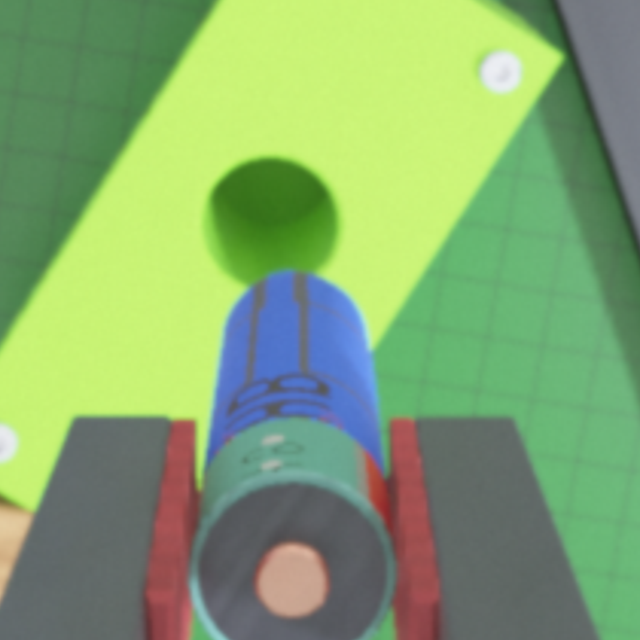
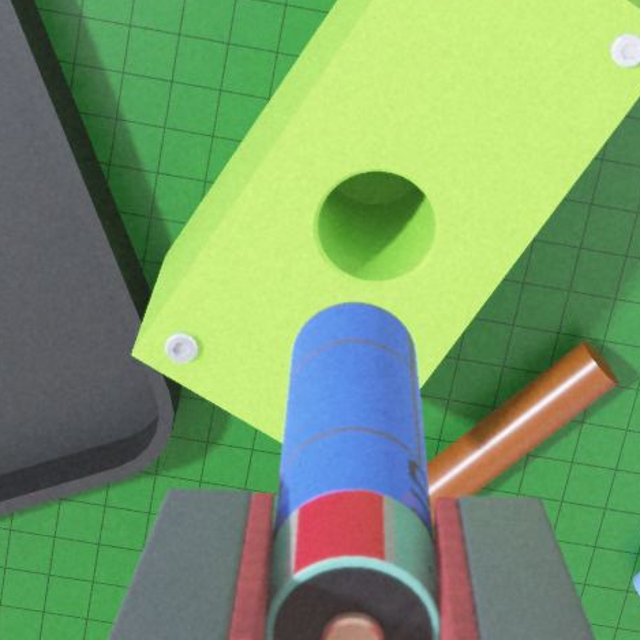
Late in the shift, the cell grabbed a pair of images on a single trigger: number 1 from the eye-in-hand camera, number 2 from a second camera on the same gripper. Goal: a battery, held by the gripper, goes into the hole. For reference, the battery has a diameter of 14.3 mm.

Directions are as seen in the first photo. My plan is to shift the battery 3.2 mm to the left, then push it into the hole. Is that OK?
Yes. It's already straight, so go ahead.
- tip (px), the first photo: (294, 341)
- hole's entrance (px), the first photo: (269, 224)
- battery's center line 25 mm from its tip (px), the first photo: (293, 437)
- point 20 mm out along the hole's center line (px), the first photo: (266, 268)
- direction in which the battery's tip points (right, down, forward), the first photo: [0.00, -0.09, 1.00]
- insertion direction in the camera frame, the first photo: [0.00, -0.09, 1.00]
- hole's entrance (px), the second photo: (376, 228)
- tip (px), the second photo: (354, 357)
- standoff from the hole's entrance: 43.5 mm
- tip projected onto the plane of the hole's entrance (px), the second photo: (354, 222)
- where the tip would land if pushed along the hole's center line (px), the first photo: (295, 231)
